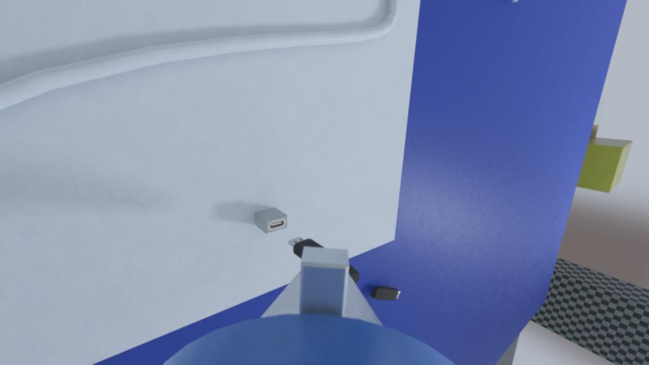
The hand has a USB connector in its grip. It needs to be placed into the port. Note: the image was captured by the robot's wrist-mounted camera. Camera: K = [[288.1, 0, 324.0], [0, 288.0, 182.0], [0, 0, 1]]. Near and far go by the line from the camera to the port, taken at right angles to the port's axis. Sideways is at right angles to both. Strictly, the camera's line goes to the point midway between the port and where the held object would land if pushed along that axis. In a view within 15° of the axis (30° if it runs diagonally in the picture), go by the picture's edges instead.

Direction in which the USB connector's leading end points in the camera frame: [-0.65, -0.26, 0.72]
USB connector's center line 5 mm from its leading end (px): (299,244)

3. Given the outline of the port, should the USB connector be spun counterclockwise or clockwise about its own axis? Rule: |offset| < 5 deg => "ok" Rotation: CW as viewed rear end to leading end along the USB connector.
ok

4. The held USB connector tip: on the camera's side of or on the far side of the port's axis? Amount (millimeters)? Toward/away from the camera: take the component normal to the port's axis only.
1.7 mm to the far side

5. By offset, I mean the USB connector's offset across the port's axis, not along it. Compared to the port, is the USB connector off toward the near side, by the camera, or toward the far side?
Toward the far side, 1.7 mm.
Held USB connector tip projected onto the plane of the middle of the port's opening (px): (277,227)
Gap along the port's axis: 17.9 mm
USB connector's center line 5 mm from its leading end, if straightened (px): (299,244)
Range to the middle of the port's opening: 16.6 cm
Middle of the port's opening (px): (277,224)
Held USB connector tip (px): (294,240)

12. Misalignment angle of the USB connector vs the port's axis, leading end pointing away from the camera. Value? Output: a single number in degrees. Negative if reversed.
-3
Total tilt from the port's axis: 3 deg
